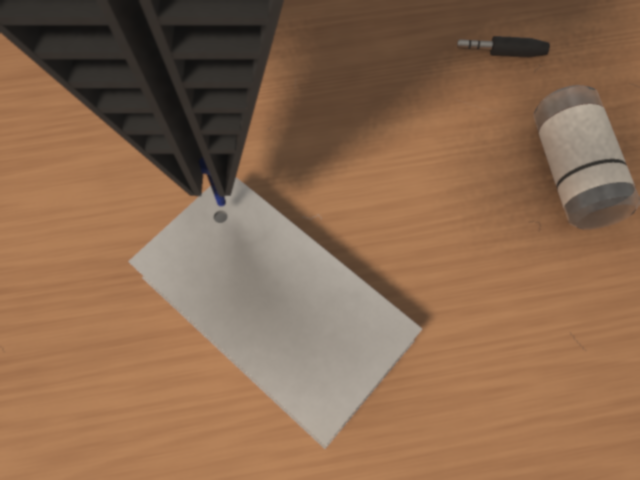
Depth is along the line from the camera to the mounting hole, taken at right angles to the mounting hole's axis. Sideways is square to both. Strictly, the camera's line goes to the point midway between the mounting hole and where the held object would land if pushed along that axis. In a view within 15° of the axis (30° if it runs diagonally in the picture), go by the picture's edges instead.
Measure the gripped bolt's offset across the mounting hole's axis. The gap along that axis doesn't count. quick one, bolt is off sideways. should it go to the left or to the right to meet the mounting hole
to the left
